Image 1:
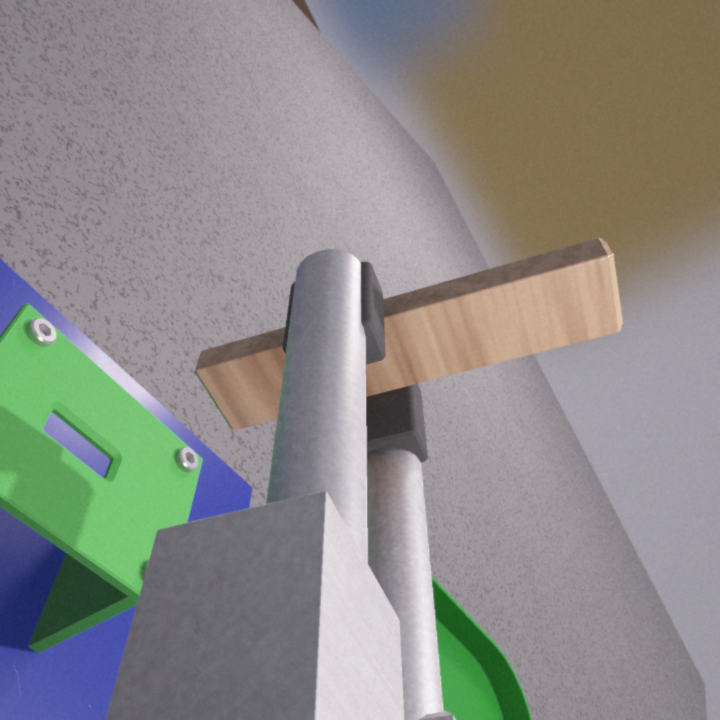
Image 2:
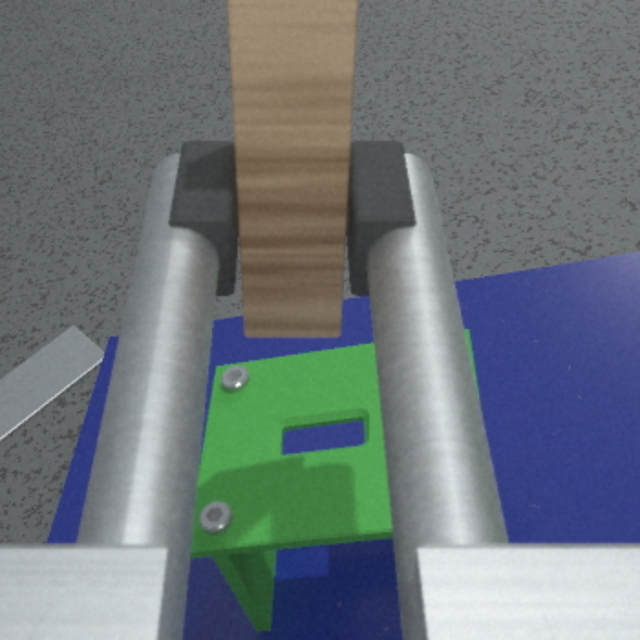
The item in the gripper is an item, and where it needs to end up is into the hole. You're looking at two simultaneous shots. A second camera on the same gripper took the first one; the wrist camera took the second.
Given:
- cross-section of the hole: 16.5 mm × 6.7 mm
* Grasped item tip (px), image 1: (213, 392)
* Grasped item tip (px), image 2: (292, 327)

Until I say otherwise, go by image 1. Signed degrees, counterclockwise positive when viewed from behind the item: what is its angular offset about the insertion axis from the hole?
+3
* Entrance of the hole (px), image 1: (83, 441)
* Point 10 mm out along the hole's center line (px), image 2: (307, 398)
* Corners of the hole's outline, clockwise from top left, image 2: (280, 423), (362, 412), (363, 441), (278, 451)
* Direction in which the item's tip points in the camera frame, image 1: [-0.95, 0.25, 0.20]

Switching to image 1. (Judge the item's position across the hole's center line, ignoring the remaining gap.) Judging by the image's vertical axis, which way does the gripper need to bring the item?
Up

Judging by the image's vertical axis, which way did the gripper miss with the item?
Down
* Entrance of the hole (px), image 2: (320, 432)

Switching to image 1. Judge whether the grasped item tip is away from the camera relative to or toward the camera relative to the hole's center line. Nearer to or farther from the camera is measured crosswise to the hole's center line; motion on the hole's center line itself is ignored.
Toward
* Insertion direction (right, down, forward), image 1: [-0.82, 0.47, 0.32]
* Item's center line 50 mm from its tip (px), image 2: (292, 63)
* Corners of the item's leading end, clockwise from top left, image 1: (197, 355), (232, 411), (229, 428), (193, 372)
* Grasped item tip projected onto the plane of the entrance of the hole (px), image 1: (91, 465)
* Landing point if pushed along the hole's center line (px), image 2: (338, 446)

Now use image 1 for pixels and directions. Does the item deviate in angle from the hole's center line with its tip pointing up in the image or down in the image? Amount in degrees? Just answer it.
Up, 15 degrees

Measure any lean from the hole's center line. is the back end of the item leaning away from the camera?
yes
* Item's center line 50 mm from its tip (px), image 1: (478, 320)

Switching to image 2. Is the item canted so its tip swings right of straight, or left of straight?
Left

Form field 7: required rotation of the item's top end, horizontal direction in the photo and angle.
Left, 14°
